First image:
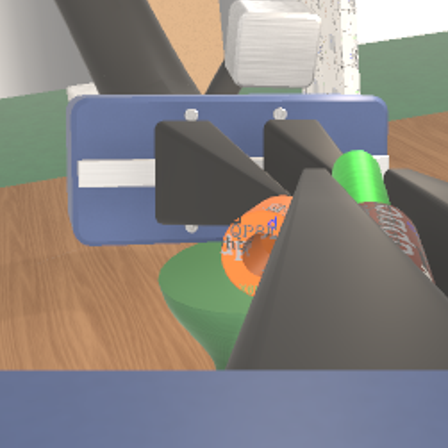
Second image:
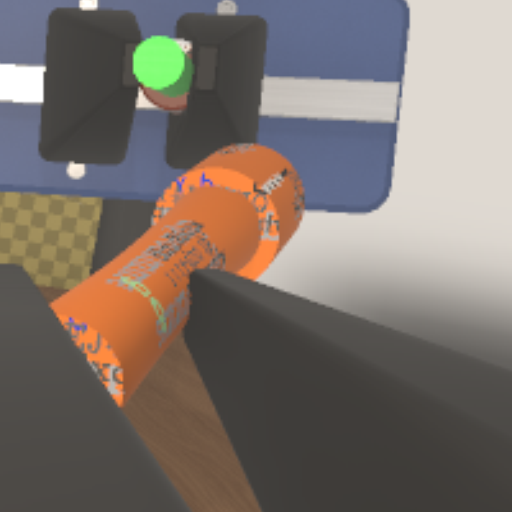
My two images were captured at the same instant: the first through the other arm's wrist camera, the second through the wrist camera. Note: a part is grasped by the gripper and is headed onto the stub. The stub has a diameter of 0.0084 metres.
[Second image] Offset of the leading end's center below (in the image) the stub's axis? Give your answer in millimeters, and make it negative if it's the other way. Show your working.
Leading end at x=245, y=200, stub at x=158, y=62
Gap along the axis ≈ 13.3 mm
Pushed straight on, it lands at x=247, y=197
Its miss has a component of 135.9 px toward the bottom of the picture
Scale that way ≈ 6.18 px/mm
Offset = 135.9 / 6.18 = 22.0 mm
Answer: 22.0
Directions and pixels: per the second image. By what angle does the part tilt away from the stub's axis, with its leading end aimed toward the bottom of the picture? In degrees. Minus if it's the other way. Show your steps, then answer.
Leading end at x=245, y=200
50 mm back along its center line: x=164, y=277
If it were straight, that would be at x=238, y=215
The difference has a component of 64.4 px toward the bottom of the picture
At about 8.4 px/mm, that's 64.4 / 8.4 = 7.7 mm
Its tail end leans asin(7.7 / 50) = 9° that way, so its leading end points toward the top of the picture
Answer: -9
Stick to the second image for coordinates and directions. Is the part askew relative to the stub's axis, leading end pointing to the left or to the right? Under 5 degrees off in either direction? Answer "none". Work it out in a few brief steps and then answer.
Leading end at x=245, y=200
50 mm back along its center line: x=164, y=277
If it were straight, that would be at x=238, y=215
The difference has a component of 71.7 px to the left
At about 8.61 px/mm, that's 71.7 / 8.61 = 8.3 mm
Its tail end leans asin(8.3 / 50) = 10° that way, so its leading end points to the right
Answer: Right
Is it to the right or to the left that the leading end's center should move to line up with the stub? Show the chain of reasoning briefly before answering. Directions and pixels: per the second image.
Leading end at x=245, y=200, stub at x=158, y=62
Gap along the axis ≈ 13.3 mm
Pushed straight on, it lands at x=247, y=197
Its miss has a component of 93.4 px to the right
Scale that way ≈ 6.25 px/mm
Offset = 93.4 / 6.25 = 14.9 mm
Answer: Left
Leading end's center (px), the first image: x=263, y=255
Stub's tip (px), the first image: x=356, y=173
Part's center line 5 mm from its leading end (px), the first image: x=268, y=250
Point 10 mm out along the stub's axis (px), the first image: x=353, y=158
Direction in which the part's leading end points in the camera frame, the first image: [-0.27, 0.13, -0.95]
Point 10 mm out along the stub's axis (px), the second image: x=152, y=58
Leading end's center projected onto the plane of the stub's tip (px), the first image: x=260, y=281
